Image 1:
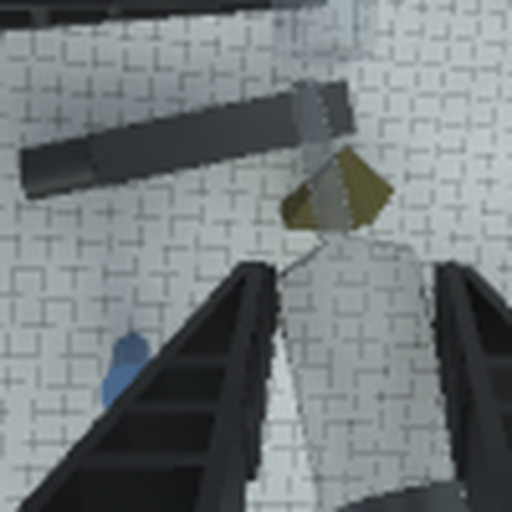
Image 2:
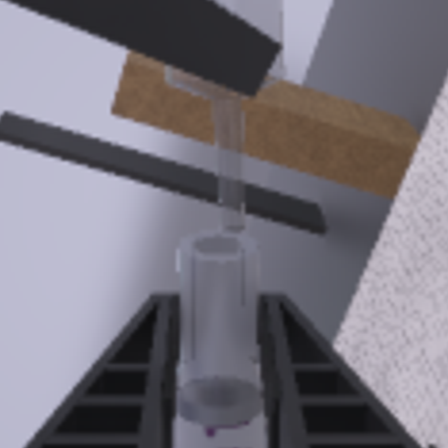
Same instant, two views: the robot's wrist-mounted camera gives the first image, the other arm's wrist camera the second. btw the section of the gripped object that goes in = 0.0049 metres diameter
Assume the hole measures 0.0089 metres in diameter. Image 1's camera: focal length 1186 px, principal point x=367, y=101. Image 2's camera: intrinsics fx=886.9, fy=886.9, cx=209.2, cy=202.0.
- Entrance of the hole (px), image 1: x=325, y=51
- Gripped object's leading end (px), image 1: x=302, y=83
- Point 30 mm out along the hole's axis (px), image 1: x=323, y=275
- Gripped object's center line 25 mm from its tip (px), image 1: x=342, y=263
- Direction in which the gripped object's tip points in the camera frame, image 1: [-0.22, -0.95, 0.20]
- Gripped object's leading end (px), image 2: x=232, y=229
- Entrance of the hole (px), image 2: x=219, y=245
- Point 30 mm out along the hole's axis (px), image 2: x=219, y=73
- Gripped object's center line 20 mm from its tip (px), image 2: x=227, y=110
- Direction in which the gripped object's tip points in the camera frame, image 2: [0.05, 0.99, 0.11]
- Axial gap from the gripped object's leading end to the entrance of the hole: 4 mm
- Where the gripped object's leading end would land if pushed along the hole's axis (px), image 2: x=232, y=251
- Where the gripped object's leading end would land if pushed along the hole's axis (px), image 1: x=302, y=54

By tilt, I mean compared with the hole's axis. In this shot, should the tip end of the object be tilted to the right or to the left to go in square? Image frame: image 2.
It should be tilted to the left.

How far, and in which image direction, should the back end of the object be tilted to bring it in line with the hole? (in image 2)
3° to the right

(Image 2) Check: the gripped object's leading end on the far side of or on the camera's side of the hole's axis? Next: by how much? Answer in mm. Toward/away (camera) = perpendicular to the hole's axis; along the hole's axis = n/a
3 mm to the camera's side

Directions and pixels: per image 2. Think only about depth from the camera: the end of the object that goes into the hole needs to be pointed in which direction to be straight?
Away from the camera

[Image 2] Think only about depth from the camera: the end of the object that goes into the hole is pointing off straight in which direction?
Toward the camera

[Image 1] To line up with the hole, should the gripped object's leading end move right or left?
Right

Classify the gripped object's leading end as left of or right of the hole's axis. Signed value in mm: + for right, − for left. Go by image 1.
-3
